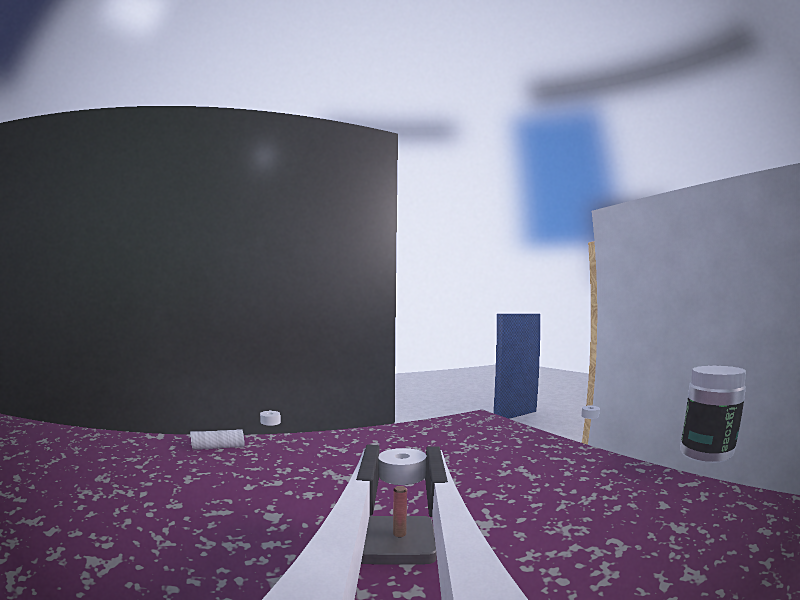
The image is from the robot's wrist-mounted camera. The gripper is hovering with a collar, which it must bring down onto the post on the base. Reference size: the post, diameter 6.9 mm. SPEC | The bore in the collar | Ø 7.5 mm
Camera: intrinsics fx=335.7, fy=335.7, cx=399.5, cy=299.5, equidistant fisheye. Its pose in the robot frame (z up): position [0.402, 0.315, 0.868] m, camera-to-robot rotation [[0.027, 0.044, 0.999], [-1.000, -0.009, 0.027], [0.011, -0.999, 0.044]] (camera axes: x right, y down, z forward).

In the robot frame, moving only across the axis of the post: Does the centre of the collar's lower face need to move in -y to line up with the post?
no
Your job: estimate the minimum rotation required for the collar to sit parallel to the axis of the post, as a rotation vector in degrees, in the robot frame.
[2, -3, 0]
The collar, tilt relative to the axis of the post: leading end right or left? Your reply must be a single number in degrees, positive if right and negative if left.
2
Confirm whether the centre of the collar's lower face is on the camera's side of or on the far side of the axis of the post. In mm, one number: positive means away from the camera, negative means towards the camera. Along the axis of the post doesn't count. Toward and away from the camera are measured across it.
0.6
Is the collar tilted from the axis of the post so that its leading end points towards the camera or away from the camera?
towards
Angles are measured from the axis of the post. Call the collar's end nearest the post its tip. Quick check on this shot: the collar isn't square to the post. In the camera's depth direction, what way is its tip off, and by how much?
Toward the camera, 3°
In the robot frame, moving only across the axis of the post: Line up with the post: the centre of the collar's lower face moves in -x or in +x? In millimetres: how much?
0.6 mm -x
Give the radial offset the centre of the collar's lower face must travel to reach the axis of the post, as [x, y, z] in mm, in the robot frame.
[-0.6, 1.0, 0.0]
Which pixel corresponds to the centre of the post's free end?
(400, 488)
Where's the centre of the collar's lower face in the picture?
(402, 475)
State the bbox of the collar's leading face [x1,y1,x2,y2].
[378, 466, 426, 485]
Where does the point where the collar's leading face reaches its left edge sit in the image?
(378, 475)
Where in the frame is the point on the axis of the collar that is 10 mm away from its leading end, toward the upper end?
(402, 457)
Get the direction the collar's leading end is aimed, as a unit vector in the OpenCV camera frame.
[0.02, 0.99, -0.10]
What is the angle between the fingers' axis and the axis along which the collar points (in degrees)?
95
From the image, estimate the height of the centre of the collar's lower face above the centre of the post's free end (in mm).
7.1
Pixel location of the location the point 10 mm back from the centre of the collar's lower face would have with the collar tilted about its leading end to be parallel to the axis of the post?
(402, 457)
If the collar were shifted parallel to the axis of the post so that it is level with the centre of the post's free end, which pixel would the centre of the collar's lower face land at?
(402, 487)
